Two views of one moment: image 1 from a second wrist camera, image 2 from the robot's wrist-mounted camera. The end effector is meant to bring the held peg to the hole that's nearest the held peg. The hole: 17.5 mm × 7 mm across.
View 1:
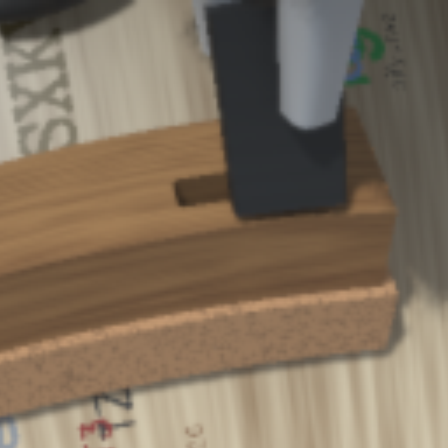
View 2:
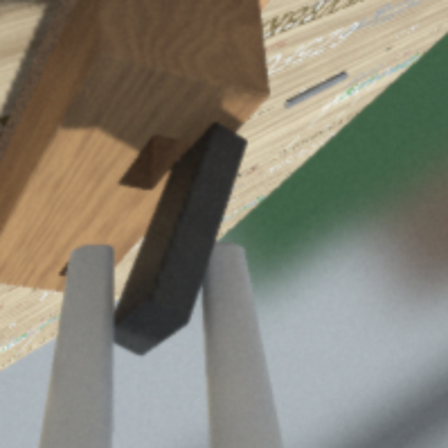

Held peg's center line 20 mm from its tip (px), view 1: [278, 87]

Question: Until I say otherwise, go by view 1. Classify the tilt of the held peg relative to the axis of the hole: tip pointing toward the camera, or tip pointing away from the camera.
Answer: Toward

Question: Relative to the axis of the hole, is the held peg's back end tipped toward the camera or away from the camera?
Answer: Away
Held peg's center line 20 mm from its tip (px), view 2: [172, 252]
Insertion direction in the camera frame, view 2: [-0.02, -0.86, 0.51]
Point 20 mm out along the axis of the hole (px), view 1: [225, 94]
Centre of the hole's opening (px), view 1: [230, 185]

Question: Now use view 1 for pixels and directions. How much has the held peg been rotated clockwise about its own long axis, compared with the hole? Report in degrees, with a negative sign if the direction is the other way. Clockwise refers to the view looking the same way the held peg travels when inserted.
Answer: 1
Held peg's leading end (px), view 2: [207, 156]
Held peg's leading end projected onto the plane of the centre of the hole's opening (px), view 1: [288, 207]
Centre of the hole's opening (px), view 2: [152, 164]

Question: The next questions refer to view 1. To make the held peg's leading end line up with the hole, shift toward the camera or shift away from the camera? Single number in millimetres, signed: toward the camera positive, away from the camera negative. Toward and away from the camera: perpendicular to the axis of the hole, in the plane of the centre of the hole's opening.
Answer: -5.3

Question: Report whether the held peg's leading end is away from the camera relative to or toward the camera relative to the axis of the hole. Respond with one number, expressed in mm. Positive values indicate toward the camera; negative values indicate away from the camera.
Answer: 5.3
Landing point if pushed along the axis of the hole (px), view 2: [207, 149]
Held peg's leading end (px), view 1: [288, 201]

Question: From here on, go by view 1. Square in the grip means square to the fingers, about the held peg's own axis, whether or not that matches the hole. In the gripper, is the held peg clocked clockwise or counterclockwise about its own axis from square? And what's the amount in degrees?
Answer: Clockwise, 26°

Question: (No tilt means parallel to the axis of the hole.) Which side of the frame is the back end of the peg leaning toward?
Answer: Left

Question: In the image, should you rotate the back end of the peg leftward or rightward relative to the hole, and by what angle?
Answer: Rightward, 4°
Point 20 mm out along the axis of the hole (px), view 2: [154, 270]
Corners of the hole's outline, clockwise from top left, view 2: [153, 133], [192, 142], [151, 191], [116, 184]

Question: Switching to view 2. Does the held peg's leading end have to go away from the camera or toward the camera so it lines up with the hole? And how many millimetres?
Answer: Away, 4.1 mm

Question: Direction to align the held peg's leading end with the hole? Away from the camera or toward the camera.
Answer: Away
